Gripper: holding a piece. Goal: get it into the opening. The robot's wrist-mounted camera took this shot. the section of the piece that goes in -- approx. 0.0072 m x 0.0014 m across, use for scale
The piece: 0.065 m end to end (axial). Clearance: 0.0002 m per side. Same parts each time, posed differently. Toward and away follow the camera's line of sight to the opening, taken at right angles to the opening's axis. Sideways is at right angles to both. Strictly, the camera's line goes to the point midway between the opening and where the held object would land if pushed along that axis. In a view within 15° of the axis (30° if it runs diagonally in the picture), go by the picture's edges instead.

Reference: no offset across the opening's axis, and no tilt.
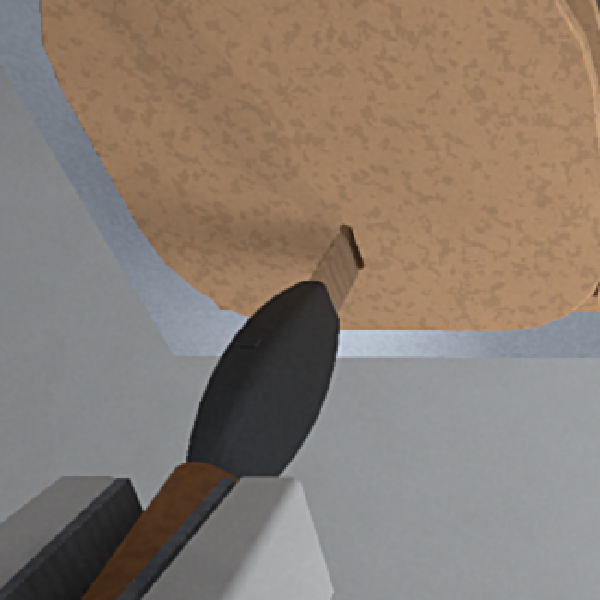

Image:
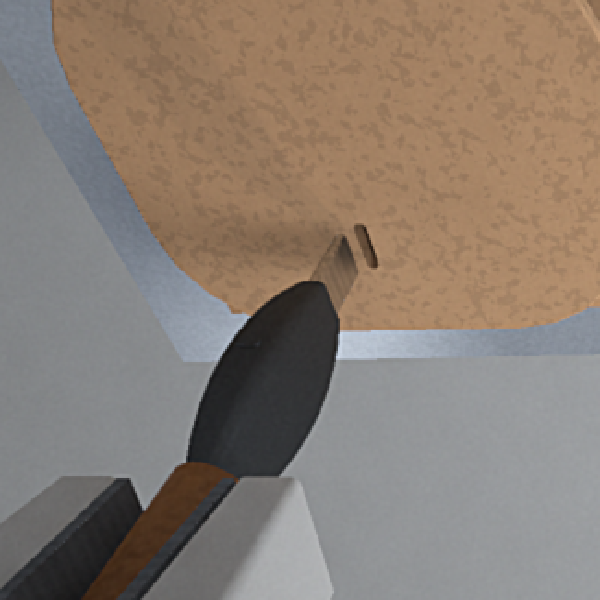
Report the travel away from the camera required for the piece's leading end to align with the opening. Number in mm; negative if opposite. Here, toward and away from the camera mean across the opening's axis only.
-2
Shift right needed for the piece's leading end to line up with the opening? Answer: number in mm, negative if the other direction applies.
+2
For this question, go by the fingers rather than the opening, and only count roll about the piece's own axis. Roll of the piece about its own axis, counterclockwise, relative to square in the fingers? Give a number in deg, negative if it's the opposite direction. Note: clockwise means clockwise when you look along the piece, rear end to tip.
0

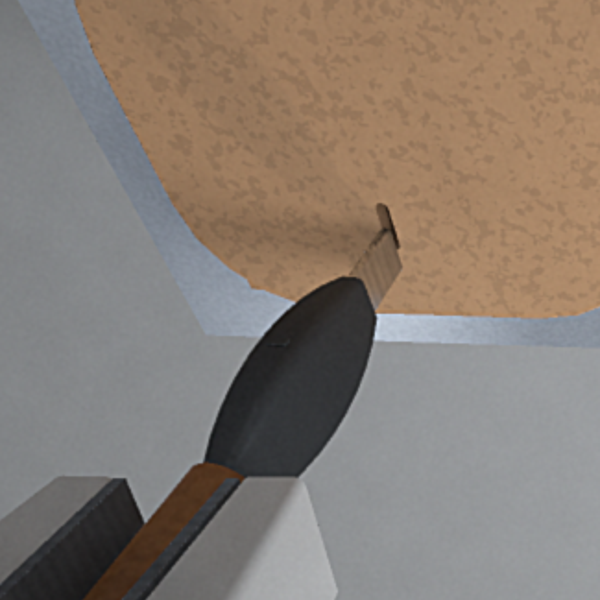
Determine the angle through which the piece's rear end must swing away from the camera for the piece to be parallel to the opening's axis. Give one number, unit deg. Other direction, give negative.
-3
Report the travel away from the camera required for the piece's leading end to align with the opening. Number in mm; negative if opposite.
-3
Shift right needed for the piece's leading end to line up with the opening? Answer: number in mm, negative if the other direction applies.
-2
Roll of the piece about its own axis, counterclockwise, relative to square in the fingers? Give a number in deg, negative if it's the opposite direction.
0

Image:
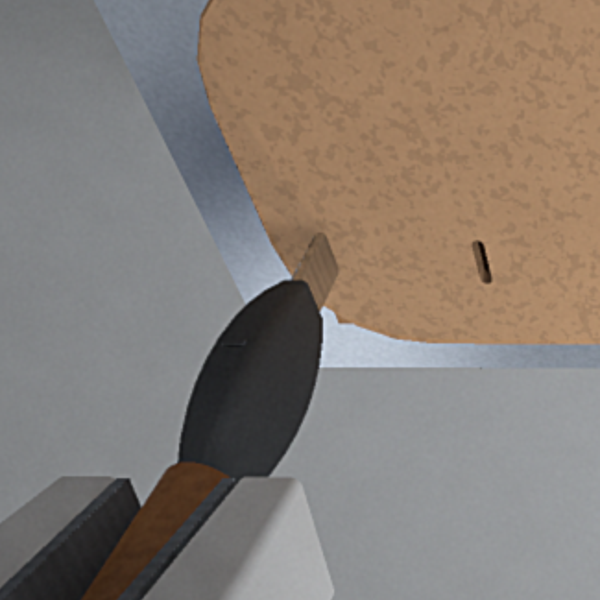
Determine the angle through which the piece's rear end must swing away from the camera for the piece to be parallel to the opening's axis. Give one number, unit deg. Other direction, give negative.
+1
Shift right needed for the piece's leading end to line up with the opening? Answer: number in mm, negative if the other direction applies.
+19
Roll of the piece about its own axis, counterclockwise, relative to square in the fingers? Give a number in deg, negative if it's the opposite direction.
0

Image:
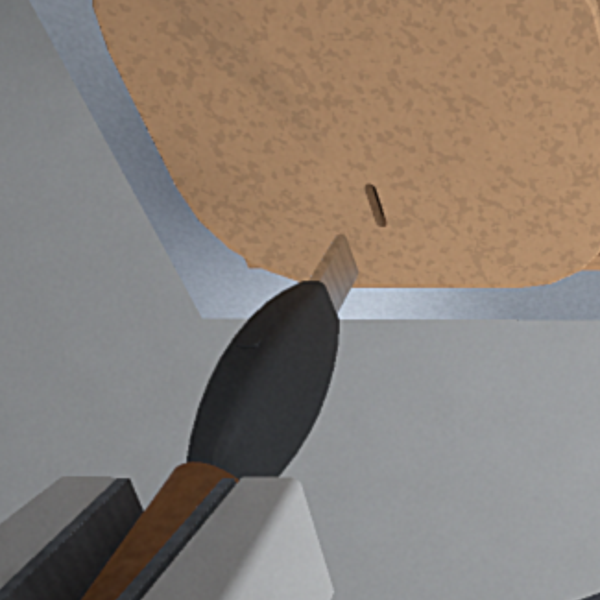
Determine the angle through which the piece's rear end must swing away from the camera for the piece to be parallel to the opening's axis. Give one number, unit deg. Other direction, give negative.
0
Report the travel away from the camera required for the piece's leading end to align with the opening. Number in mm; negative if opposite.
0
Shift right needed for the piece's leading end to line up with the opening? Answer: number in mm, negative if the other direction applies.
0
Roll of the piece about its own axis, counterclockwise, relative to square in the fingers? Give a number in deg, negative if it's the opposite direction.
0

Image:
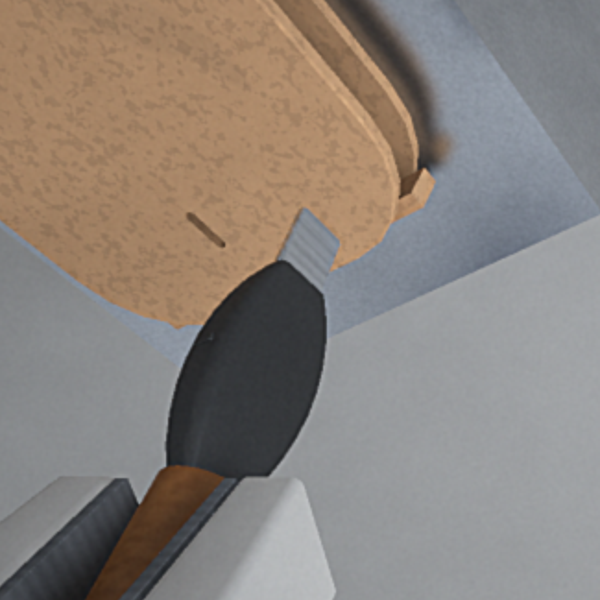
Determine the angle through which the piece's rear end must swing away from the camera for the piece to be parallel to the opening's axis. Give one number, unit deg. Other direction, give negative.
-3
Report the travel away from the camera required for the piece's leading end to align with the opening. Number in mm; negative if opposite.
+32
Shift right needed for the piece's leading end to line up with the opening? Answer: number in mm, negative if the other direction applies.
-12
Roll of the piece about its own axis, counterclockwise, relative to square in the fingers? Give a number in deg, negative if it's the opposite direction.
+22

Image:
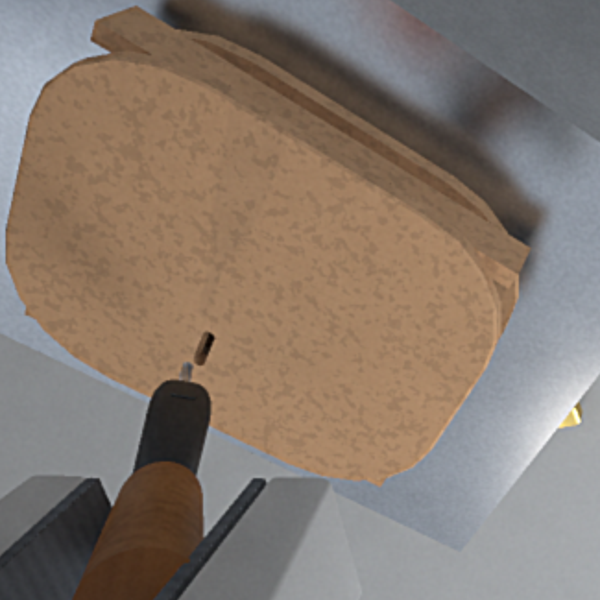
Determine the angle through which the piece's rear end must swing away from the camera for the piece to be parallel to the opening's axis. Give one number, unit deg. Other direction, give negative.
+34
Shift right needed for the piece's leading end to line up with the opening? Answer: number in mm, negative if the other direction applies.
-1
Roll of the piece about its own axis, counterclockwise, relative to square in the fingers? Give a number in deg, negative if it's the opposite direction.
-21
